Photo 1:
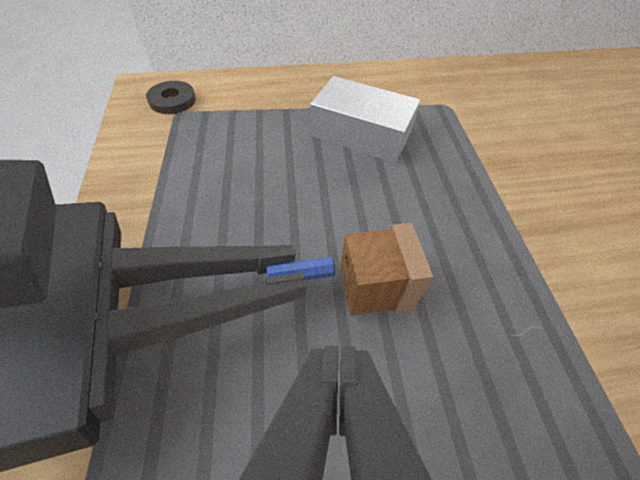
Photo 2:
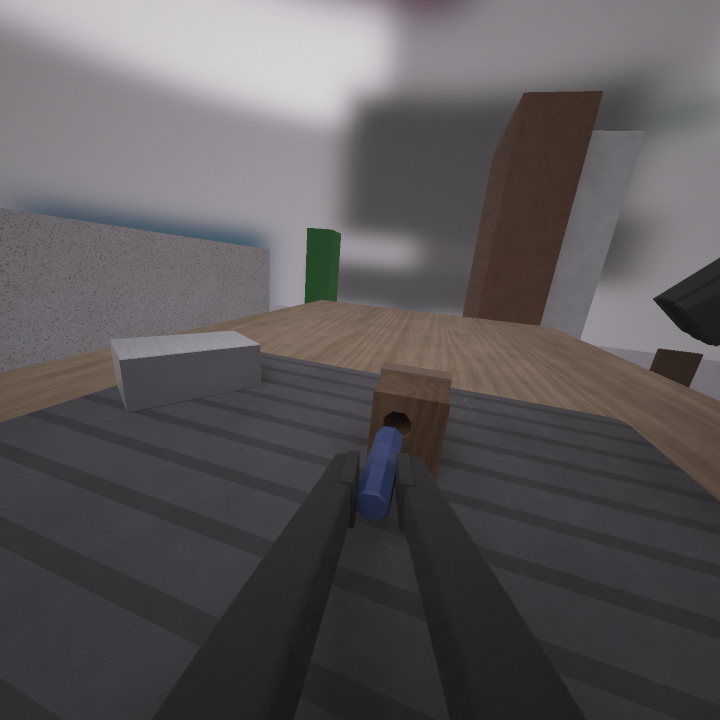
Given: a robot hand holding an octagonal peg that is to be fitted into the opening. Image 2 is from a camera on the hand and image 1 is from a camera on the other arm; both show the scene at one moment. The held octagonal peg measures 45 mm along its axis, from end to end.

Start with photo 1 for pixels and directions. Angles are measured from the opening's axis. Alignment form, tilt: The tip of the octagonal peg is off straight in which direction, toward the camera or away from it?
The tip is off straight by 3° toward the camera.
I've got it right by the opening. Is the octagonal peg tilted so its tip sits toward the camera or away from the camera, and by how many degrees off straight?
Tip toward the camera, 3°
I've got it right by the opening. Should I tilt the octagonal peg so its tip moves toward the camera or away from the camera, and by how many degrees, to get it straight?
Tip away from the camera, 3°
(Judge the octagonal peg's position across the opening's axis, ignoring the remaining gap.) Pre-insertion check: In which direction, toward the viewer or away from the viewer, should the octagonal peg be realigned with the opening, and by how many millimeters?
Toward the viewer, 3.4 mm
